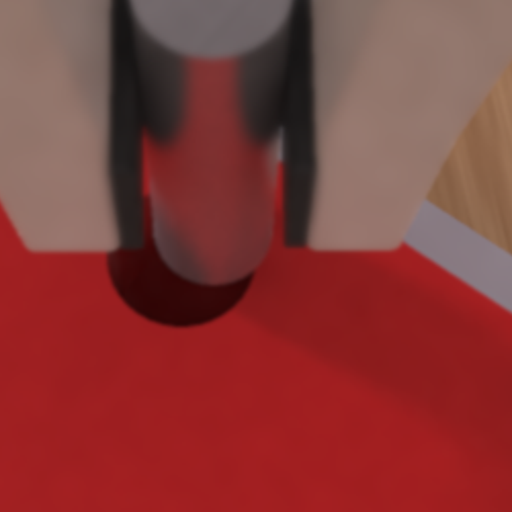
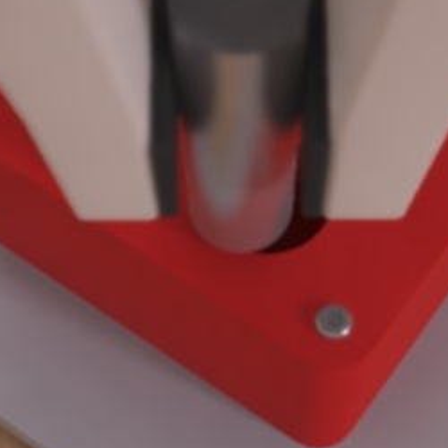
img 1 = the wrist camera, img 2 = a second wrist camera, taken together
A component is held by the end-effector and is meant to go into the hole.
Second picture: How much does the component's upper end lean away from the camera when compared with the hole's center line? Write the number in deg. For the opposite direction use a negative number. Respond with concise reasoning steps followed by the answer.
If it were straight, the component would be seen about 28° from end-on
It's seen about 25° from end-on
Its upper end leans 28 - 25 = 3° towards the camera, so its tip points away from the camera
=> -3
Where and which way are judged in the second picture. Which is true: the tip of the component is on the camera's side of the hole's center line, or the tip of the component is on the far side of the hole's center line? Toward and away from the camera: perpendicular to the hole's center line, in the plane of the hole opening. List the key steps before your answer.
The second picture: tip at (240, 204), hole at (268, 194)
The first picture: tip at (213, 229), hole at (181, 256)
Let g be the gap along the axis, d the offset away from the second picture's camera, and s the offset to the right in the second picture
s ≈ -3.3 mm
In the second picture it looks -1.3 mm out along the axis: 0.47 g + 0.88 d + 0.02 s = -1.3
In the first picture it looks 2.5 mm out along the axis: 0.38 g - 0.92 d + 0.06 s = 2.5
Solving: g = 1.6 mm, d = -2.3 mm
=> camera's side
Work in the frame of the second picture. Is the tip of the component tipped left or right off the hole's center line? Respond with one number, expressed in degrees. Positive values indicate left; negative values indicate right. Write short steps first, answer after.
Tip at (240, 204)
30 mm back along its center line: (239, 64)
If it were straight, that would be at (238, 53)
The difference has a component of 1.3 px right
At about 10.71 px/mm, that's 1.3 / 10.71 = 0.1 mm
Its upper end leans asin(0.1 / 30) = 0° that way
=> 0
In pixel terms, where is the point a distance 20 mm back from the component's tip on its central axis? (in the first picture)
(212, 130)
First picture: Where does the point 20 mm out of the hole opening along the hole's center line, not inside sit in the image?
(176, 169)
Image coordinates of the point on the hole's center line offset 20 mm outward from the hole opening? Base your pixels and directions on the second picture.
(271, 101)
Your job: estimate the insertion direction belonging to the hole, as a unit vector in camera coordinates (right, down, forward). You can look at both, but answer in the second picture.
[-0.02, 0.29, 0.96]
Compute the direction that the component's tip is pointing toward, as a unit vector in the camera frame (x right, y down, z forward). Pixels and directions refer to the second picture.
[-0.02, 0.25, 0.97]
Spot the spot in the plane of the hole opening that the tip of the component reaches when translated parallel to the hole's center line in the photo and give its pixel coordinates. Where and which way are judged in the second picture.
(240, 211)
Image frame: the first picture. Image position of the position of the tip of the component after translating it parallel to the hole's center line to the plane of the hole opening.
(213, 236)
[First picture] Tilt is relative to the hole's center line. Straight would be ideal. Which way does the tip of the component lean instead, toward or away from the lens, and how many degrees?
Toward the lens, 2°
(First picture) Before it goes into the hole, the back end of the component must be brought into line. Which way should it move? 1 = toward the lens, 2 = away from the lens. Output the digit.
1
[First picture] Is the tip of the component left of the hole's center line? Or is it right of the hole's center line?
right
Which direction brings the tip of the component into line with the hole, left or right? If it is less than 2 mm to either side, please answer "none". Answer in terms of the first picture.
left
